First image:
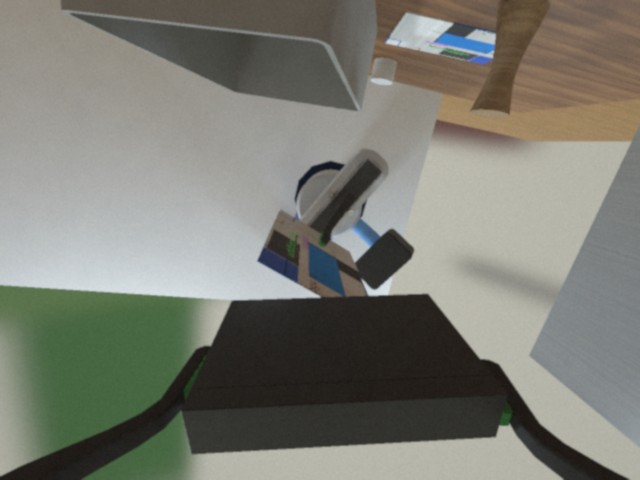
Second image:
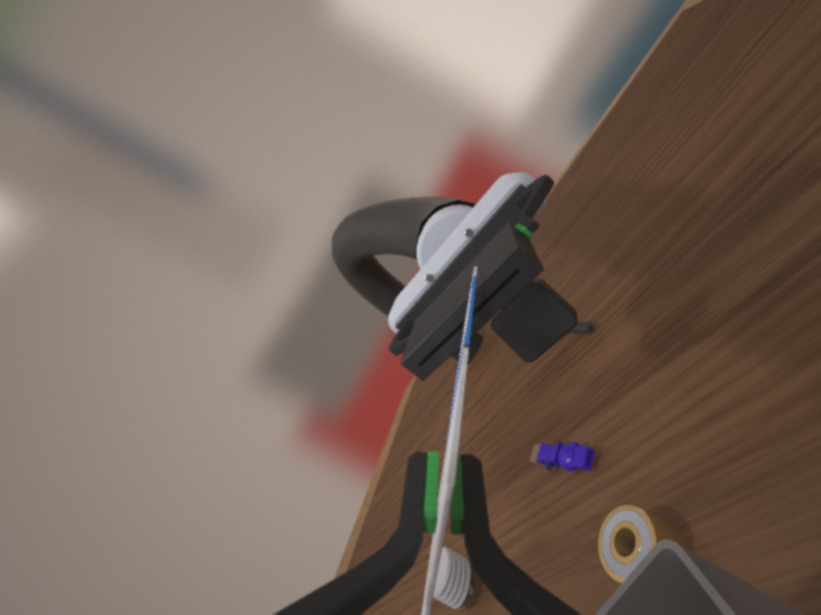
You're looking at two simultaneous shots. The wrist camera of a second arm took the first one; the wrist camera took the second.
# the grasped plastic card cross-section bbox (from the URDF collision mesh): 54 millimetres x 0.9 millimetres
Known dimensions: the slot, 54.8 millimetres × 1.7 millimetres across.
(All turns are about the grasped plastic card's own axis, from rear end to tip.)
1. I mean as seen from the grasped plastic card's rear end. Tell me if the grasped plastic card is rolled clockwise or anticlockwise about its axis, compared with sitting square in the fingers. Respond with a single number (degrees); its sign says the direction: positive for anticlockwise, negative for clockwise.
-6
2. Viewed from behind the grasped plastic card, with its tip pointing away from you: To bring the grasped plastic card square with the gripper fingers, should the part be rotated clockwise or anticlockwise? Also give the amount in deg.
6 degrees anticlockwise
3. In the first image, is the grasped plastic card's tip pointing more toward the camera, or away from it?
toward
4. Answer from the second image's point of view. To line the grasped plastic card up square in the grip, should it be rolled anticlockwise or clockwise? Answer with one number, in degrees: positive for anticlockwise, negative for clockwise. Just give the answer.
+6
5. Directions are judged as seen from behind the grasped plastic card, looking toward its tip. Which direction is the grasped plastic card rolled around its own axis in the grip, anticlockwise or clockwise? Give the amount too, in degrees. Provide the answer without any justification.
6 degrees clockwise
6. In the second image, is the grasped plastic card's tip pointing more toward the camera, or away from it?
away
